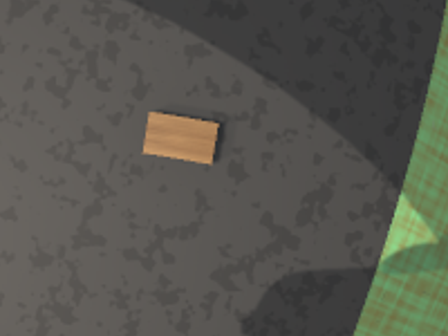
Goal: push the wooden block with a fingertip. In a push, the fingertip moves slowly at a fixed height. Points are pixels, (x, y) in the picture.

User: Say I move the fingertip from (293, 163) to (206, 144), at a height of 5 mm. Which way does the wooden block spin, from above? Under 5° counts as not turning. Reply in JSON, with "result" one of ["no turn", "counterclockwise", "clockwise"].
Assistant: {"result": "no turn"}
